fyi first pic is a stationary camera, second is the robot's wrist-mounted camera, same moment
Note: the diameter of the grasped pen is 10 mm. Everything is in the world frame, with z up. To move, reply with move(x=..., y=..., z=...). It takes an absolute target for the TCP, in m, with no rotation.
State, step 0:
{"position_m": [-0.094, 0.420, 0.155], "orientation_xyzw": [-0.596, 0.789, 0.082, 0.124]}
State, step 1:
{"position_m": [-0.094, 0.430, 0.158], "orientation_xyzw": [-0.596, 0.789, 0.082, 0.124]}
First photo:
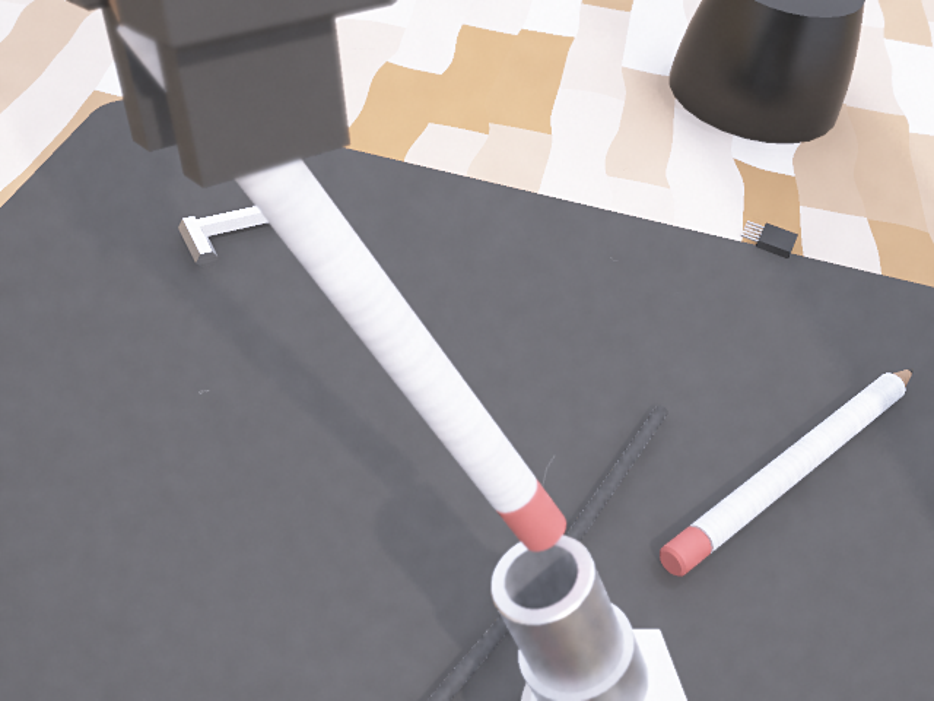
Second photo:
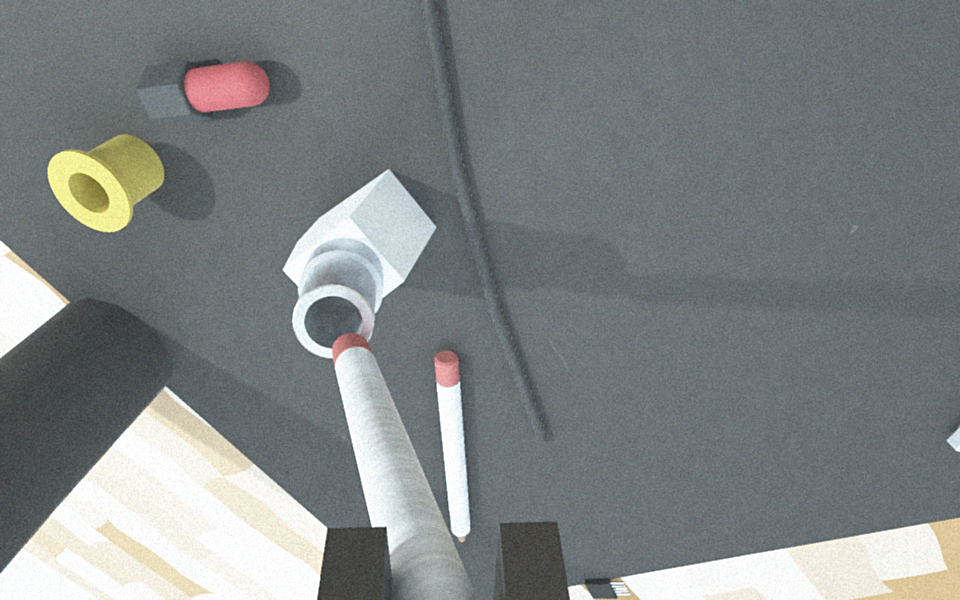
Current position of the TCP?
[-0.094, 0.430, 0.158]
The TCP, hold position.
move(x=-0.094, y=0.430, z=0.158)
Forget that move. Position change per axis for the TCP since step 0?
[0.000, 0.010, 0.003]
